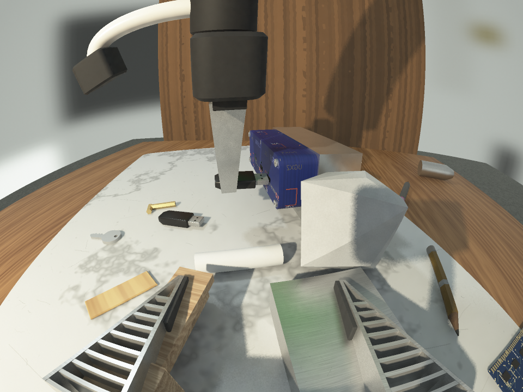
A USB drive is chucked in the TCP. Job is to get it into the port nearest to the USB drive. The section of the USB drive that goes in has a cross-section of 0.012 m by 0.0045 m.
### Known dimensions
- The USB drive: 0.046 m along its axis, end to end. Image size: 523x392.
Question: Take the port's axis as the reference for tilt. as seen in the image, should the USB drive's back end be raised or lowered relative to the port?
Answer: it should be lowered.
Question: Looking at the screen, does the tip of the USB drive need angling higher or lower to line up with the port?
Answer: Higher
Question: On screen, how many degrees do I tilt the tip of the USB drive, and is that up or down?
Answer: 2°, up
